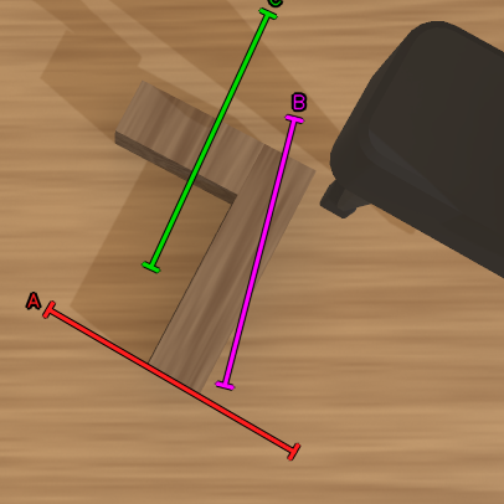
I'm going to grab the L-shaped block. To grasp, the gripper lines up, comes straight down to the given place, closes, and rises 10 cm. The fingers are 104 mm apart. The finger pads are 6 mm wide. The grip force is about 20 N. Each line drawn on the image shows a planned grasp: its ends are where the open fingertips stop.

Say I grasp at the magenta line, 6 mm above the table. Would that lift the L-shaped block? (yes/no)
no
